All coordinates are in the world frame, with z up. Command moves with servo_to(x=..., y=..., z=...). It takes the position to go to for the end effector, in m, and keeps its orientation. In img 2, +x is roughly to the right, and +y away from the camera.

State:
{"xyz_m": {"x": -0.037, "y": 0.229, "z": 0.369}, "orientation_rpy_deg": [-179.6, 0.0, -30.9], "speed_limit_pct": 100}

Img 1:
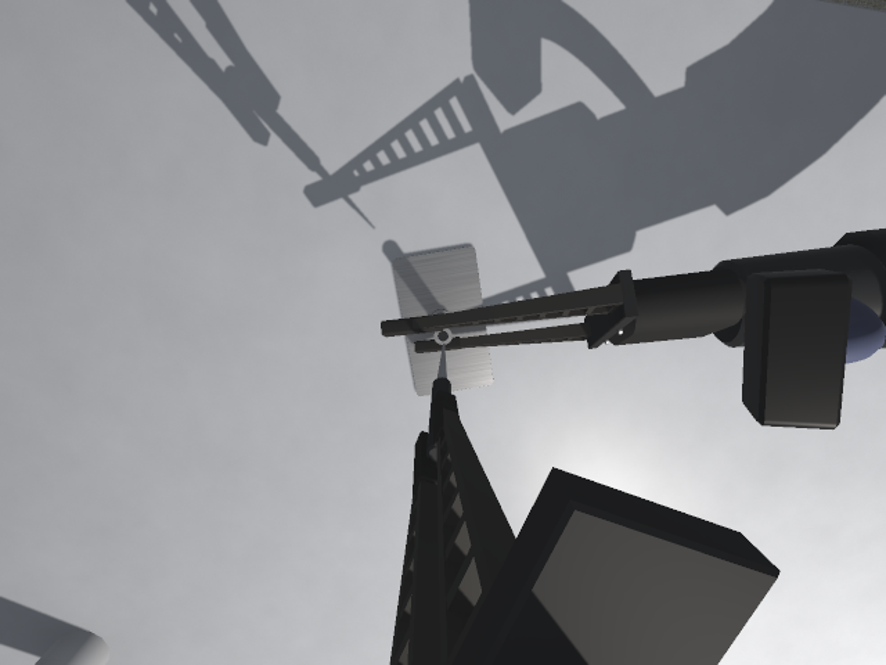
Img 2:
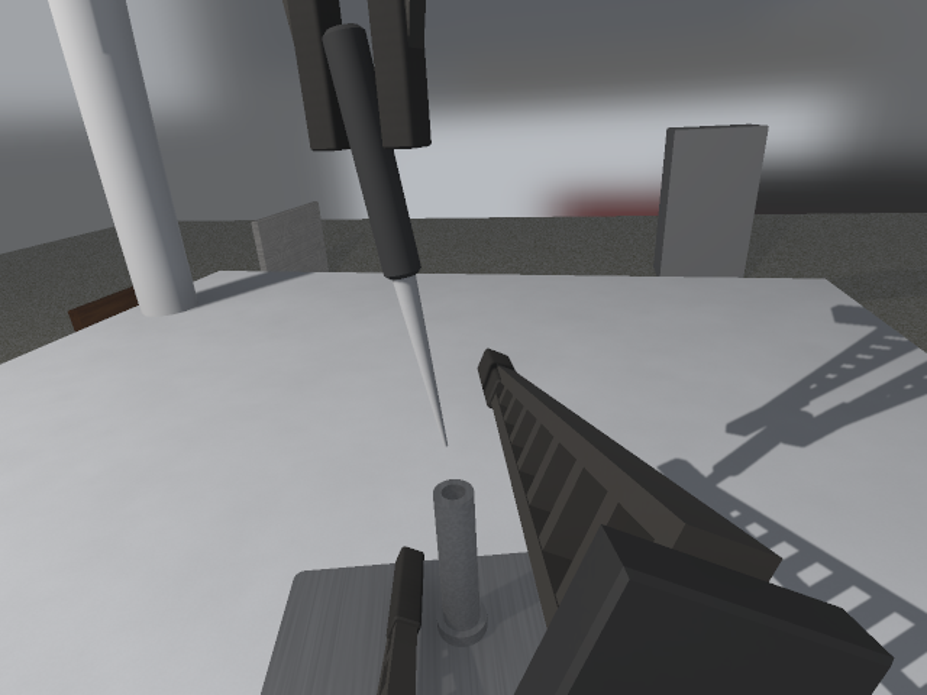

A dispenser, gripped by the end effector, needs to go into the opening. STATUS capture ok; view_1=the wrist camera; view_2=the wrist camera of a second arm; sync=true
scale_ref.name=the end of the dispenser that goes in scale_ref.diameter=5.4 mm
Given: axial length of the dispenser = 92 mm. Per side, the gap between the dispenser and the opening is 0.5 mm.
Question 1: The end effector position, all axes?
{"x": -0.037, "y": 0.229, "z": 0.369}
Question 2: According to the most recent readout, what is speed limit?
100%
